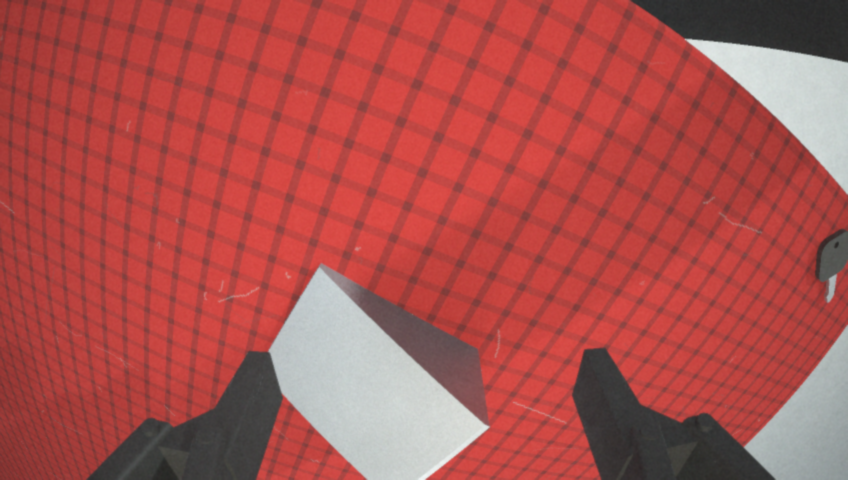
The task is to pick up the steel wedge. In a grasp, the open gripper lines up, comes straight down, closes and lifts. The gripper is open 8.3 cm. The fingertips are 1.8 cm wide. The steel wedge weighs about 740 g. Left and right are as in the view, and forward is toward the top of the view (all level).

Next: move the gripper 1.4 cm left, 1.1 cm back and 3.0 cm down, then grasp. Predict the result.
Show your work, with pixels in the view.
Open fingertips: (269, 338) and (509, 339)
Their height above the table: 2.0 cm
Way in: clear.
The fingers overlap it by 1.0 cm from their tips.
They meet a corner or a slope.
That's too steep for friction to hold.
Answer: It slips out of the fingers as they lift.

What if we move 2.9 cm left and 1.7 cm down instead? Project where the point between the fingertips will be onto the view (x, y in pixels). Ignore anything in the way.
(331, 338)
